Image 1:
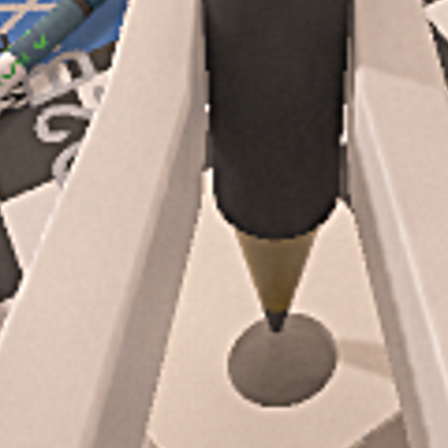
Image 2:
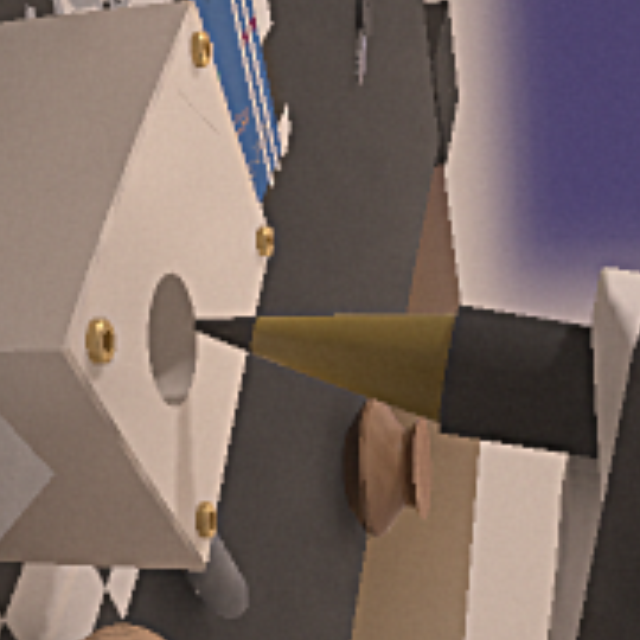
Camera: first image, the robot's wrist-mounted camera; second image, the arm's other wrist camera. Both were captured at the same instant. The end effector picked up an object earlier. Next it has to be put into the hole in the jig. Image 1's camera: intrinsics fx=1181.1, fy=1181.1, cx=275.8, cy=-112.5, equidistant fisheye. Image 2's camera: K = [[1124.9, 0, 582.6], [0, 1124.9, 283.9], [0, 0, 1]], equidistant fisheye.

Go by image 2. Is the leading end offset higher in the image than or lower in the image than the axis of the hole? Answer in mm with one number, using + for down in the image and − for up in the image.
-2.1
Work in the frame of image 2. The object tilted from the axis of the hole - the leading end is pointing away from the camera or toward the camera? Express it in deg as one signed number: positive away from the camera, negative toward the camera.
-4
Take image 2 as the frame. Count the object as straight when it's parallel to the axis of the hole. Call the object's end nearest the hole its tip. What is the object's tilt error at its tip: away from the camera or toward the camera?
The tip is off by 4° toward the camera.
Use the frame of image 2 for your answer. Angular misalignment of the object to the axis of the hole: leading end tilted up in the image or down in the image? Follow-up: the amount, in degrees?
Up, 11°
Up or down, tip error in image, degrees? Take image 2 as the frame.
Up 11°
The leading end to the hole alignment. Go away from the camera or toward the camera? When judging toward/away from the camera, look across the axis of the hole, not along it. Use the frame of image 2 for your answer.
Toward
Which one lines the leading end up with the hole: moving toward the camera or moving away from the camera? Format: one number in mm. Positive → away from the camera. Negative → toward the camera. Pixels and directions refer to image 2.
-4.8
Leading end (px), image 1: (276, 329)
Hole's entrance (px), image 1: (282, 359)
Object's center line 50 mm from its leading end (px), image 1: (276, 132)
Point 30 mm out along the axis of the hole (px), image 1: (241, 258)
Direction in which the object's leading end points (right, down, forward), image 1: [0.00, 0.81, 0.58]
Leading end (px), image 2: (195, 324)
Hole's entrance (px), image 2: (173, 340)
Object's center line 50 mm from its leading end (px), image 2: (539, 383)
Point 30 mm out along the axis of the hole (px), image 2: (381, 334)
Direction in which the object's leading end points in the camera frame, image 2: [-0.99, -0.16, -0.04]
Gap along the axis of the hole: 1.6 mm
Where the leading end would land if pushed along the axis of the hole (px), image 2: (185, 324)
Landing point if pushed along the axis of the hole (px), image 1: (278, 334)
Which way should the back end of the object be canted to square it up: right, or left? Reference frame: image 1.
It should be canted left.
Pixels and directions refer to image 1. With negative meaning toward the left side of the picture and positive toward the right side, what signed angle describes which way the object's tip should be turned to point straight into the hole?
+11°
